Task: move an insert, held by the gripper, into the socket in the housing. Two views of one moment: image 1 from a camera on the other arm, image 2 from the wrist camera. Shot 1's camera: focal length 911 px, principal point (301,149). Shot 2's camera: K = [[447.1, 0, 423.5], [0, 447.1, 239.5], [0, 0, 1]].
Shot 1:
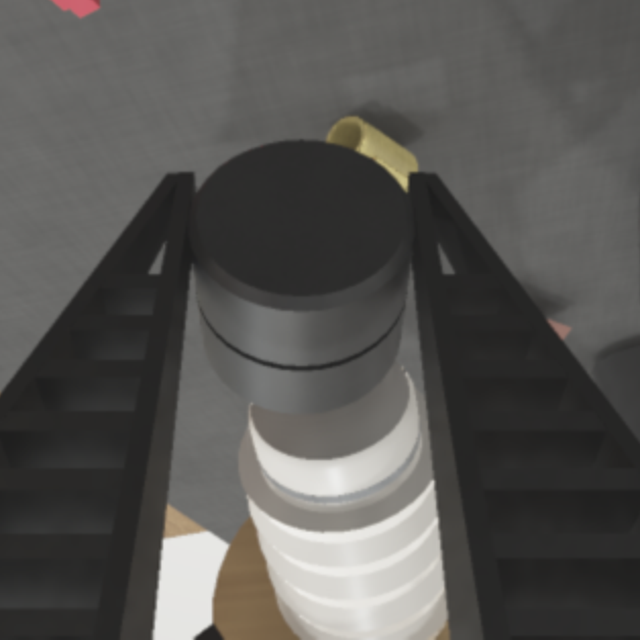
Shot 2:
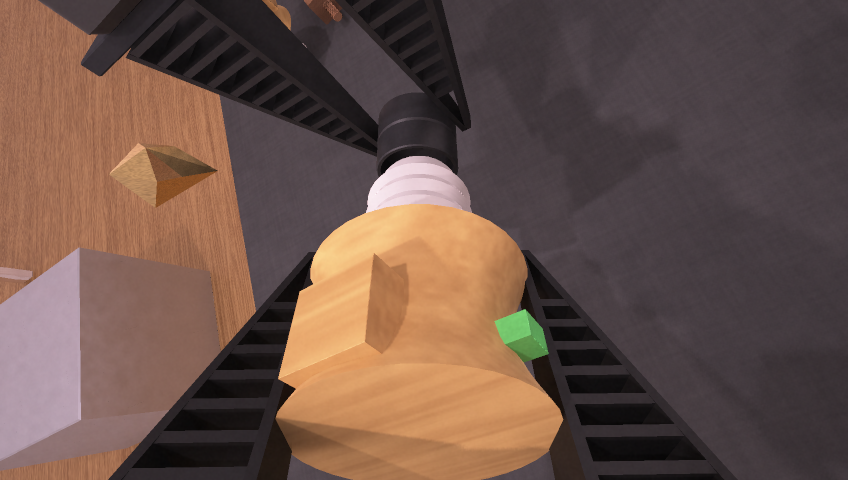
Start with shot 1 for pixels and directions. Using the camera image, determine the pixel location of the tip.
(329,397)
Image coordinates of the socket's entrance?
(301,325)
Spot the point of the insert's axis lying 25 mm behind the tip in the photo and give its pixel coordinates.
(355,513)
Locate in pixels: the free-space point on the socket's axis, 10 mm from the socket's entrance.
(301,365)
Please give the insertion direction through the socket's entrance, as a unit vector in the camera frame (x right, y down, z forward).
[0.00, -0.72, -0.70]
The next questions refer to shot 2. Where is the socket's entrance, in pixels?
(417,171)
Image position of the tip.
(419,186)
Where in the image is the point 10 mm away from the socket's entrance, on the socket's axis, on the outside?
(417,196)
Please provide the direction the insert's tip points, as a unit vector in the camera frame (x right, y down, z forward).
[-0.01, -0.69, 0.72]
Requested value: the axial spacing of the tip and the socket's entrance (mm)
10.6
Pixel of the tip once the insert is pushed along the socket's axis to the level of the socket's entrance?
(418,160)
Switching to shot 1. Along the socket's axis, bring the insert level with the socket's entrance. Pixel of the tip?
(331,355)
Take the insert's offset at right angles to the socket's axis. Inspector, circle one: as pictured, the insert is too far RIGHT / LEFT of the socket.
Right
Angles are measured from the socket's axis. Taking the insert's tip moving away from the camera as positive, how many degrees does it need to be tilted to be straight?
-15°
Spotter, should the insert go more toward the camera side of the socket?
No
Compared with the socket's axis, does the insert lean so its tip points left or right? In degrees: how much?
11° left
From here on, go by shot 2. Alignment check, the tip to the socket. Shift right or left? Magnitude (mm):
0.5 mm left
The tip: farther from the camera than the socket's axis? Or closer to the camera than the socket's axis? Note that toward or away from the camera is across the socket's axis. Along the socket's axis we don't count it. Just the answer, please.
Closer
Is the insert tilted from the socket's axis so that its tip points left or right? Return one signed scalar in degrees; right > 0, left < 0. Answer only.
0
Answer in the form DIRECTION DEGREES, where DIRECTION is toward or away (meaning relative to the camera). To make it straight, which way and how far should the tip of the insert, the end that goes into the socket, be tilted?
toward 19
